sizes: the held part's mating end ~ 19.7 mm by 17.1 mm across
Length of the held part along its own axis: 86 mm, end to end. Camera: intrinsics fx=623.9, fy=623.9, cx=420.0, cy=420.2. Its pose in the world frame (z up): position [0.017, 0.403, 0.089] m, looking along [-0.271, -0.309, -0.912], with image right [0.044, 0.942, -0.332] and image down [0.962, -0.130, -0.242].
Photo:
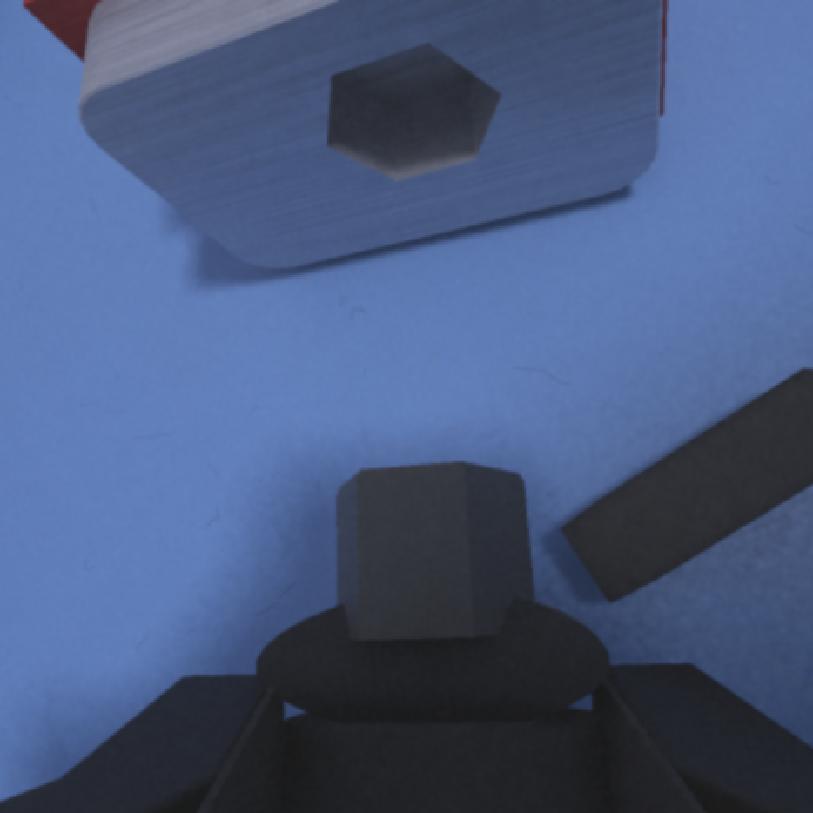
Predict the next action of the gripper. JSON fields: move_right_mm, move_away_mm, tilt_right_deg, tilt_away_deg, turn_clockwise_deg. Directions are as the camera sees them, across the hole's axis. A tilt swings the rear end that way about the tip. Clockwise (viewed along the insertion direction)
{"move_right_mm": 0.0, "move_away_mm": 0.3, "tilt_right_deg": 0, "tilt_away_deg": 0, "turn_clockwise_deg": -8}
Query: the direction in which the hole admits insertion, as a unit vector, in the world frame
[-1.00, 0.00, 0.00]
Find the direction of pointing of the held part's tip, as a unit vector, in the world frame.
[-1.00, 0.00, 0.00]
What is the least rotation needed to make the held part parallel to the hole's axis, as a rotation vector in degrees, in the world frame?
[0, 0, 0]
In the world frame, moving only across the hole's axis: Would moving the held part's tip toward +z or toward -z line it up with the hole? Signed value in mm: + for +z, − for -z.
0
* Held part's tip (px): (427, 480)
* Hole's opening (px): (410, 121)
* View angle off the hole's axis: 49°
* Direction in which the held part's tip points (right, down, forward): [-0.04, -0.96, 0.27]
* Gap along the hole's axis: 45 mm
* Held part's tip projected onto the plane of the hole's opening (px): (410, 119)
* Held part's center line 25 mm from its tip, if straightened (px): (440, 747)
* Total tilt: 0°
